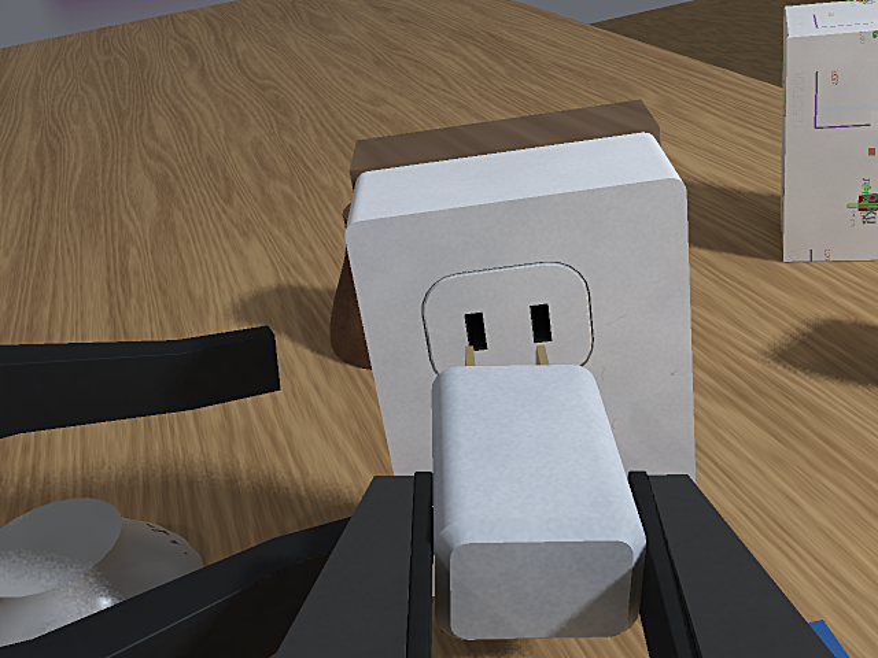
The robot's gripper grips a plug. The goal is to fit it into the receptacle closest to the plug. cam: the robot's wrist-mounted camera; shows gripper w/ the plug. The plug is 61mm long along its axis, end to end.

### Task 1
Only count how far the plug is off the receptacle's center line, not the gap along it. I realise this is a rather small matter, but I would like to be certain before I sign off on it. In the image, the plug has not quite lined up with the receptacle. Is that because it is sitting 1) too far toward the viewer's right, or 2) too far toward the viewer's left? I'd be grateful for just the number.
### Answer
2

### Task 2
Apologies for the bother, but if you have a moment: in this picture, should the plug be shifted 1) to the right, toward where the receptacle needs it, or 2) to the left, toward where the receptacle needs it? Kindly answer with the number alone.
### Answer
1

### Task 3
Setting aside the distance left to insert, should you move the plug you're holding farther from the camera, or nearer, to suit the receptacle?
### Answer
Farther

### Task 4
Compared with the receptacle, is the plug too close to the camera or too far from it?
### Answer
Too close

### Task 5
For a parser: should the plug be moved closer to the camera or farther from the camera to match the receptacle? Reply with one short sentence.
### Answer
It should be moved farther from the camera.

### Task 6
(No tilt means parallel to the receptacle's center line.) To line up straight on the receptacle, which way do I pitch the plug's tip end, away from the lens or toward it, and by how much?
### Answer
Toward the lens, 2°

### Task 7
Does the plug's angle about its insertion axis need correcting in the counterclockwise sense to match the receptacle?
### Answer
Yes.
